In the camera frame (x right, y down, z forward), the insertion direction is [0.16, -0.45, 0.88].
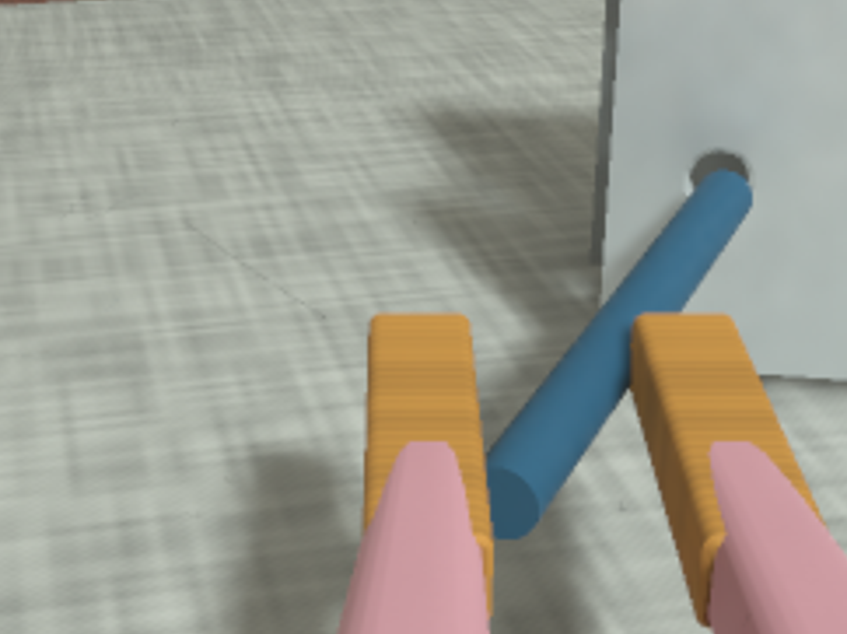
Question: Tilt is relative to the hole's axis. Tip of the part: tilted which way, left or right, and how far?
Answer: 15° to the right
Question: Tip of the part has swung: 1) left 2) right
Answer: 2
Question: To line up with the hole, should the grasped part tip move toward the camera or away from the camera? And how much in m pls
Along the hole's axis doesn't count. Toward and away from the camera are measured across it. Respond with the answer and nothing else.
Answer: toward, 0.0003 m
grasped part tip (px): [724, 197]
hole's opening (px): [719, 181]
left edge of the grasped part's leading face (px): [696, 197]
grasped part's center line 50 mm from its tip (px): [590, 380]
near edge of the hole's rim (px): [717, 153]
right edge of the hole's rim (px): [748, 178]
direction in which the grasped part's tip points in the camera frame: [0.41, -0.42, 0.81]
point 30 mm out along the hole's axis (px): [725, 282]
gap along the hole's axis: 0.0048 m
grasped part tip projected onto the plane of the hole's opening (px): [723, 183]
